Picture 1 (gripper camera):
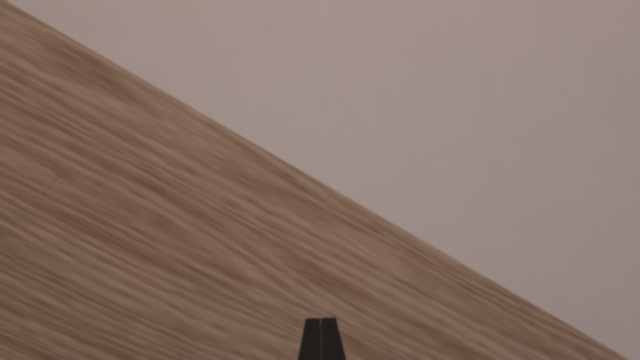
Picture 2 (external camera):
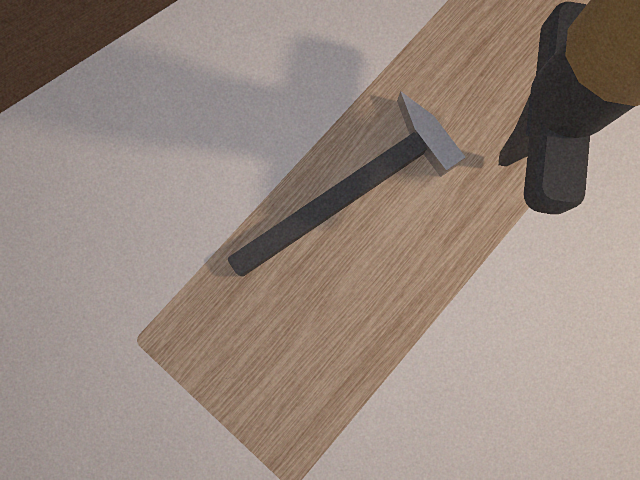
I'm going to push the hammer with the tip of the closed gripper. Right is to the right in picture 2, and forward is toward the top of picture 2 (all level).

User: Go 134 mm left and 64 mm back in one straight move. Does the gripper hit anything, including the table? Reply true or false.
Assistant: false
